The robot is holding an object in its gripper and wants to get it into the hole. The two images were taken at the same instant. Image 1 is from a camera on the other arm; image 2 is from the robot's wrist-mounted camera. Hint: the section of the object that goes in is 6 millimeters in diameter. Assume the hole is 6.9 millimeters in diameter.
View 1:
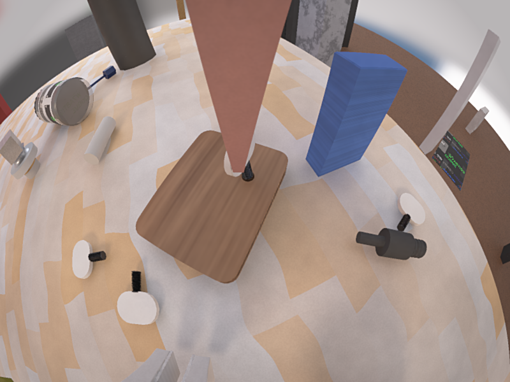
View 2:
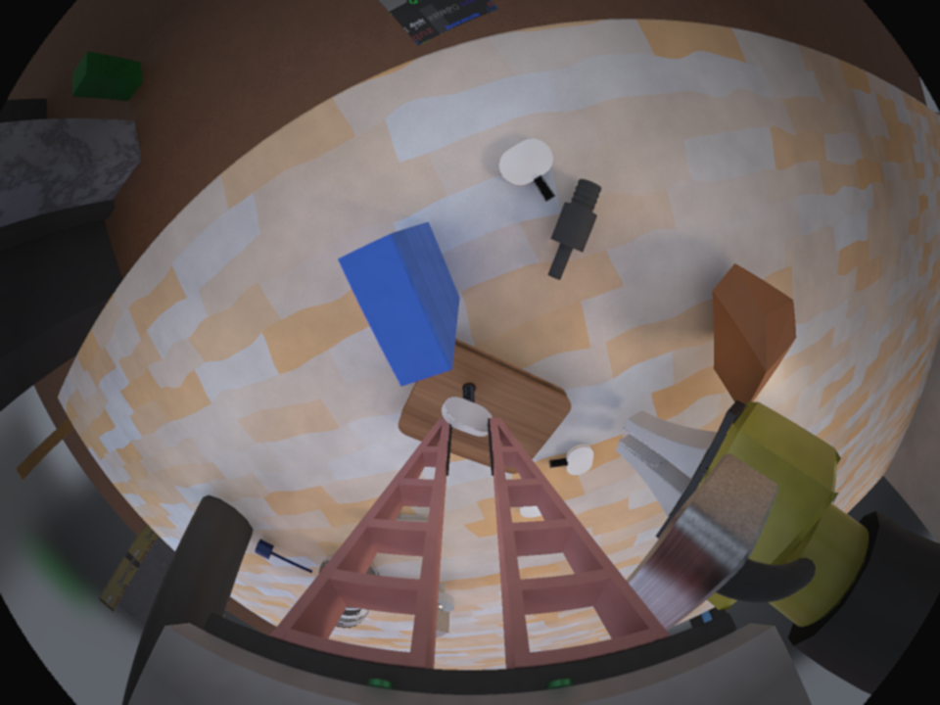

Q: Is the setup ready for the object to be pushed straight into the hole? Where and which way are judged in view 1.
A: No. Tilt the object's tail end 7° right, pivoting on its leading end. Then slide it straight in.
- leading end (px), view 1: (247, 175)
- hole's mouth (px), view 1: (248, 176)
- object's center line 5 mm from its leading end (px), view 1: (246, 170)
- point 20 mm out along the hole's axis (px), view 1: (246, 152)
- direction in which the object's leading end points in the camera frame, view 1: [0.13, 0.50, 0.86]
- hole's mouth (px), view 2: (469, 388)
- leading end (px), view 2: (468, 389)
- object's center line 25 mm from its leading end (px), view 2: (468, 423)
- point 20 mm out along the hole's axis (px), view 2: (469, 410)
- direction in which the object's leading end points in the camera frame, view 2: [0.00, -0.53, 0.85]
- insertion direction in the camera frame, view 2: [0.00, -0.42, 0.91]
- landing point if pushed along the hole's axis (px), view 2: (468, 388)
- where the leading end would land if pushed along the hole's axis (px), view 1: (247, 175)

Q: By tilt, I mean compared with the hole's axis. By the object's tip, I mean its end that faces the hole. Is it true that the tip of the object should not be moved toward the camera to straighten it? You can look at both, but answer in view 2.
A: Yes

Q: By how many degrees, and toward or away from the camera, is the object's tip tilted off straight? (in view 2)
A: 7 degrees, toward the camera.
